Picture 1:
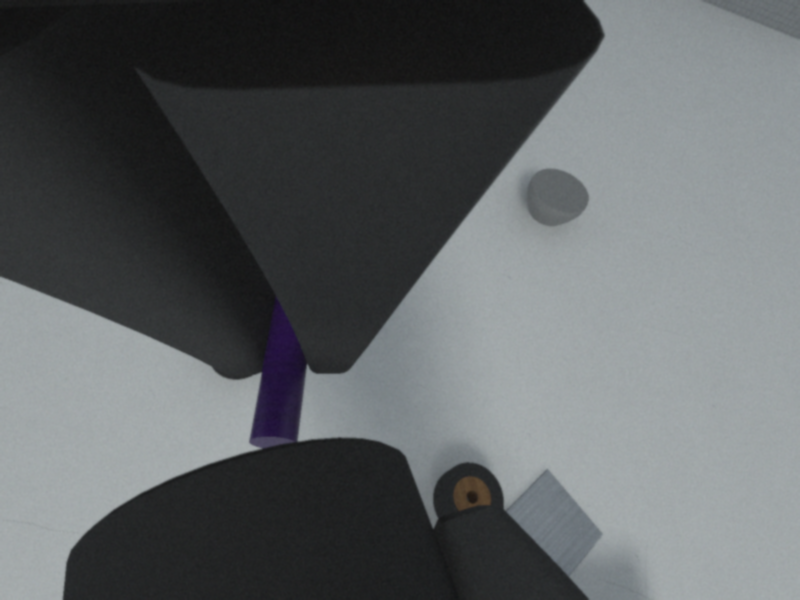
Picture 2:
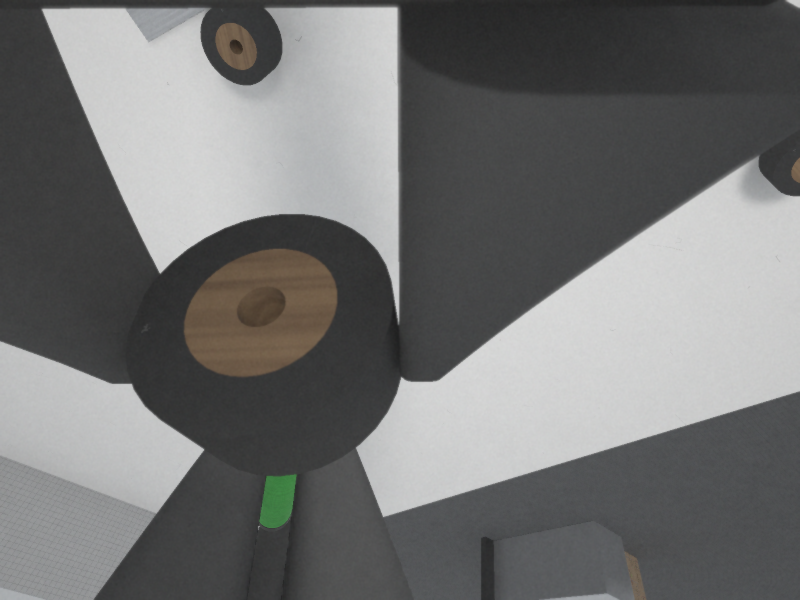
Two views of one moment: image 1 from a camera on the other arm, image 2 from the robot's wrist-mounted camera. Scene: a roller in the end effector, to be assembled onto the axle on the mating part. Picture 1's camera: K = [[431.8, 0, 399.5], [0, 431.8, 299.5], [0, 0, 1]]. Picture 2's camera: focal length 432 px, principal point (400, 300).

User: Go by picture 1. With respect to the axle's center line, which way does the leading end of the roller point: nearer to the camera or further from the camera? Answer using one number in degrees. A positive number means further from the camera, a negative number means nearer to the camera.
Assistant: 11
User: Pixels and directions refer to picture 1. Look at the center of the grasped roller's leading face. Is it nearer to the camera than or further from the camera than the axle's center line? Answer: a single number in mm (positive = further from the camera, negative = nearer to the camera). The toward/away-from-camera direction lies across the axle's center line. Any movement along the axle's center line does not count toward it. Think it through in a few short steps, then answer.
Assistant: Picture 1: leading end at (261, 513), axle at (273, 443)
Picture 2: leading end at (297, 365), axle at (296, 380)
Let g be the gap along the axis, d the offset away from picture 1's camera, and s the offset to the right in picture 1
s ≈ -0.2 mm
In picture 1 it looks 8.0 mm out along the axis: 0.97 g + 0.25 d = 8.0
In picture 2 it looks 2.6 mm out along the axis: 0.5 g + 0.83 d + 0.23 s = 2.6
Solving: g = 8.8 mm, d = -2.1 mm
So: -2.1
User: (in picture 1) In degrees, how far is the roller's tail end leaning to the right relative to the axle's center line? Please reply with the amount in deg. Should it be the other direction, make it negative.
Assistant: 18
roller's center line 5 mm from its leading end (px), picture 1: (268, 558)
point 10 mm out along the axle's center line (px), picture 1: (260, 526)
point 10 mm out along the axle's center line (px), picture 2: (301, 352)
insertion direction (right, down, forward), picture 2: [-0.26, 0.64, 0.72]
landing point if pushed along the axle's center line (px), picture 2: (292, 390)
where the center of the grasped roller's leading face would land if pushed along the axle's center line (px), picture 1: (272, 439)
